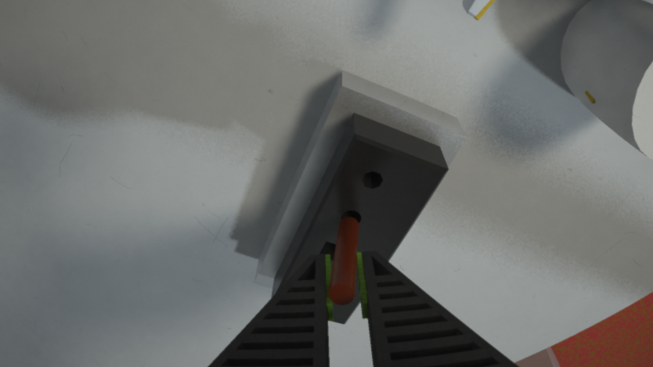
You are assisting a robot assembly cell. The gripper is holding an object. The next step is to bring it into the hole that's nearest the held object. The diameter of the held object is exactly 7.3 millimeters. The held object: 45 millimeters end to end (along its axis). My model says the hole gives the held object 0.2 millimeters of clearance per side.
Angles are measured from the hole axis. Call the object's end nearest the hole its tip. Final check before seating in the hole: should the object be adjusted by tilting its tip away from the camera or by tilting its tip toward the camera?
It should be adjusted by tilting its tip 14° toward the camera.
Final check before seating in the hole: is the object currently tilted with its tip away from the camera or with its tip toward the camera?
It is tilted with its tip 14° away from the camera.
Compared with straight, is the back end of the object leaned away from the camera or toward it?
Toward the camera
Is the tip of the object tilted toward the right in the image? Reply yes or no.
yes
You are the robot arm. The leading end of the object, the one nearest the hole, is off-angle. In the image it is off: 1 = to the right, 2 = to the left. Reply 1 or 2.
1
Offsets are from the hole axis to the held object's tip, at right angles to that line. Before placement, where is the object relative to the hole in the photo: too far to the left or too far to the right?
It's too far to the left.
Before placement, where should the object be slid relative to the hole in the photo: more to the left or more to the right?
It should be slid more to the right.
